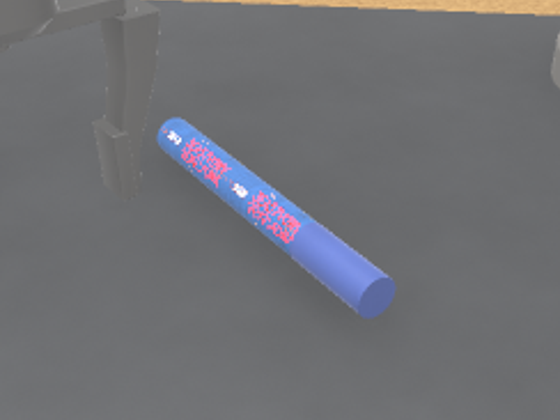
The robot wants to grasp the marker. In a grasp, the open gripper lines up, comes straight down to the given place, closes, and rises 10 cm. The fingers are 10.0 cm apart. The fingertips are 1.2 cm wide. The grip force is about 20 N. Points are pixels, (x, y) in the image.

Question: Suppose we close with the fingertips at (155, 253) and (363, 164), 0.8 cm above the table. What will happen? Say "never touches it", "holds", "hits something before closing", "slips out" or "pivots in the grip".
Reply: holds
